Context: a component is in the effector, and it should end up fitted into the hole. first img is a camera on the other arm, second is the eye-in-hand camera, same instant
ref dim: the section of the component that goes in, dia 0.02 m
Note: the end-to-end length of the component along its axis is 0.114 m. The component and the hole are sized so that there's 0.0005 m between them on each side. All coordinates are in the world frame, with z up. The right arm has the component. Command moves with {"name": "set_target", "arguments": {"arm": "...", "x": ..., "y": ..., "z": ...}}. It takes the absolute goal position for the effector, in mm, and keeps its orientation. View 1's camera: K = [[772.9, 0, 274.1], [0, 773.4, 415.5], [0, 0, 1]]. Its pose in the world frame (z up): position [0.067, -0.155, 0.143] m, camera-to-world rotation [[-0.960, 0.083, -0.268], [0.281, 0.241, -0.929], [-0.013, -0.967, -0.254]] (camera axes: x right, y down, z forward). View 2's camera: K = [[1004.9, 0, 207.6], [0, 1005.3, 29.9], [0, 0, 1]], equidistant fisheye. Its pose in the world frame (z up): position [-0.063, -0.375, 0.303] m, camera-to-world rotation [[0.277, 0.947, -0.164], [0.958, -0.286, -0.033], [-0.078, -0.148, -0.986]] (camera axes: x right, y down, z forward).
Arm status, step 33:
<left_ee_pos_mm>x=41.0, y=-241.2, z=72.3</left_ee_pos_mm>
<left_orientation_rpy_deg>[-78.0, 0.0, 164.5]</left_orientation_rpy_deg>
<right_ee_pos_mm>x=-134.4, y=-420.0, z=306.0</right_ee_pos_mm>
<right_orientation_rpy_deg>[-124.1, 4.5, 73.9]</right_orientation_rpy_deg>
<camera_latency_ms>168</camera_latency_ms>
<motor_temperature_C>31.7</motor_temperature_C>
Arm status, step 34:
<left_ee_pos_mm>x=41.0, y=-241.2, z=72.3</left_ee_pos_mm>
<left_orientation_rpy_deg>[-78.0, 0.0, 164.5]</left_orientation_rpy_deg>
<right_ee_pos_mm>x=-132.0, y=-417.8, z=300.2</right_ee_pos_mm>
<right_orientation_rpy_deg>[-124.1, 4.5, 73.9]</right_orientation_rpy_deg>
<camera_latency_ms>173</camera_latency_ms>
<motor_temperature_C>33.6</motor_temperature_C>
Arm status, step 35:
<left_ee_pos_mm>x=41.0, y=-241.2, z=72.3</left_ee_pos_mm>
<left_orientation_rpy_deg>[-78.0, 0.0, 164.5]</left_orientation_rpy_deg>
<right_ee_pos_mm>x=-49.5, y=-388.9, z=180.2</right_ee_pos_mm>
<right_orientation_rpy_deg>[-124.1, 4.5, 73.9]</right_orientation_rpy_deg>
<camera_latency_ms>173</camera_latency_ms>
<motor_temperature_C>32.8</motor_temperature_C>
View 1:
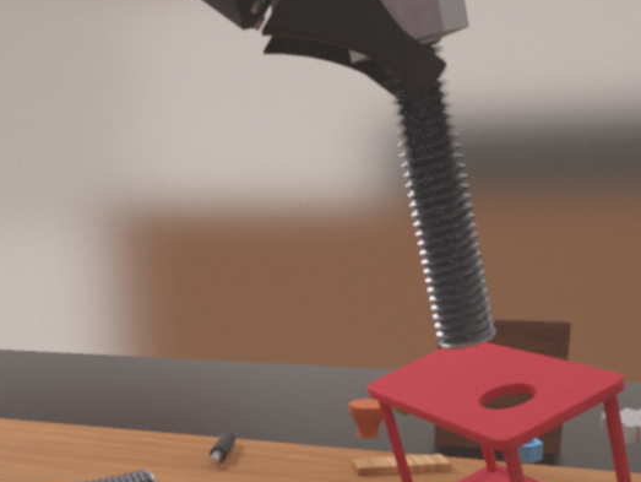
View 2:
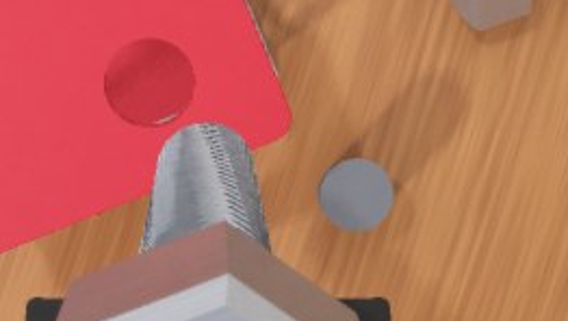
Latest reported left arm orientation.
[-78.0, 0.0, 164.5]
